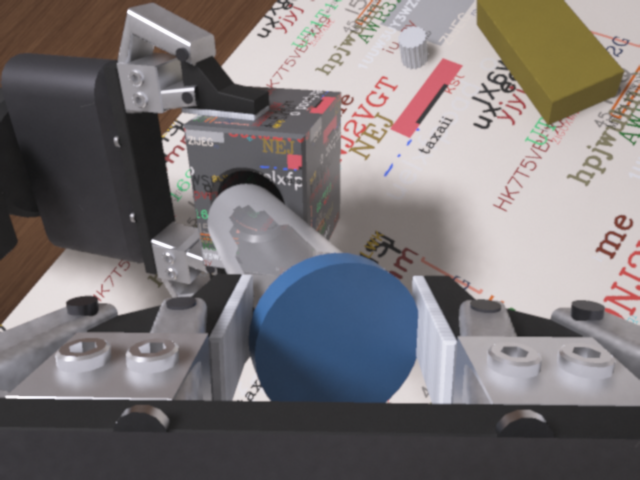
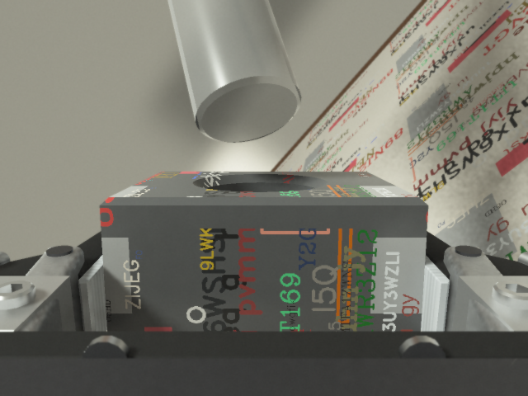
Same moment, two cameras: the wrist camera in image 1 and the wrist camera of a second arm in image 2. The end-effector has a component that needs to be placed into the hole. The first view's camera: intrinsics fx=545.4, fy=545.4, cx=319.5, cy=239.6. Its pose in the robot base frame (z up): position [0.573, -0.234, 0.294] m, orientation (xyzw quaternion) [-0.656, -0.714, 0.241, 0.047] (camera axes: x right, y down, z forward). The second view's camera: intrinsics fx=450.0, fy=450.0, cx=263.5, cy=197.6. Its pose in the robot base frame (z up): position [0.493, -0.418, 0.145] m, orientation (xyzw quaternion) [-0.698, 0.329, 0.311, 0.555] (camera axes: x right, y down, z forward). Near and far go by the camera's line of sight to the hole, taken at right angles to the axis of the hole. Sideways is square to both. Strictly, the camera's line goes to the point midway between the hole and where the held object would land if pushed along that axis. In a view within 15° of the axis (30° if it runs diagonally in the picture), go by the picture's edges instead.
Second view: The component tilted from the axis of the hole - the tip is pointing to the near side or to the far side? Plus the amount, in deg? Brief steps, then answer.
If it were straight, the component would be seen about 91° from end-on
It's seen about 123° from end-on
Its rear end leans 123 - 91 = 32° to the far side, so its tip points to the near side
=> Near side, 32 degrees
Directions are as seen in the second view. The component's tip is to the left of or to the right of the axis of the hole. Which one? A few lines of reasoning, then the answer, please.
Tip at [250, 115], hole at [260, 181]
Gap along the axis ≈ 15.0 mm
Pushed straight in, it lands at [250, 179]
Its miss has a component of 10.0 px left
Scale that way ≈ 4.25 px/mm
Offset = 10.0 / 4.25 = 2.4 mm
=> Left
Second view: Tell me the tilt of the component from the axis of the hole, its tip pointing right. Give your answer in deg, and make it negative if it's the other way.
+14
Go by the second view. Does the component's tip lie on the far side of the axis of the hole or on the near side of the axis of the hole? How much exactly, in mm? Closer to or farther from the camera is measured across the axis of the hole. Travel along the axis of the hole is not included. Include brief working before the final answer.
The second view: tip at [250, 115], hole at [260, 181]
The first view: tip at [245, 220], hole at [248, 206]
Let g be the gap along the axis, d the offset away from the second view's camera, and s the offset to the right in the second view
s ≈ -2.4 mm
In the second view it looks 15.5 mm out along the axis: 0.99 g + 0.13 d = 15.5
In the first view it looks 2.2 mm across the axis (right is positive): 0.77 d + 0.64 s = 2.2
Solving: g = 15.0 mm, d = 4.9 mm
=> Far side, 4.9 mm
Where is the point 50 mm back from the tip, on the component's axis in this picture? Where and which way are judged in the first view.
[278, 264]
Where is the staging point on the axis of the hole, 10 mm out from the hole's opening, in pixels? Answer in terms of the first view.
[238, 218]
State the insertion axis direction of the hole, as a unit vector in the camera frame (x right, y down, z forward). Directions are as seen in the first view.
[0.26, -0.49, 0.83]
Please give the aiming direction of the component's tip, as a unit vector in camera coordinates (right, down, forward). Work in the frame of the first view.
[-0.30, -0.25, 0.92]
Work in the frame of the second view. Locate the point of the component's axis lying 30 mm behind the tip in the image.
[223, 21]
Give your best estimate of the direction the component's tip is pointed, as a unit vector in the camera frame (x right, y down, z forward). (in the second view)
[0.25, 0.89, -0.38]
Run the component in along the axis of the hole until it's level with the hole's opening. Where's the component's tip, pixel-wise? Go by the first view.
[260, 201]
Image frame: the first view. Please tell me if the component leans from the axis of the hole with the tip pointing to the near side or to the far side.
Far side
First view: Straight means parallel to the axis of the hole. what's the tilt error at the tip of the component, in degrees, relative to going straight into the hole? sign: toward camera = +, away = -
-32°
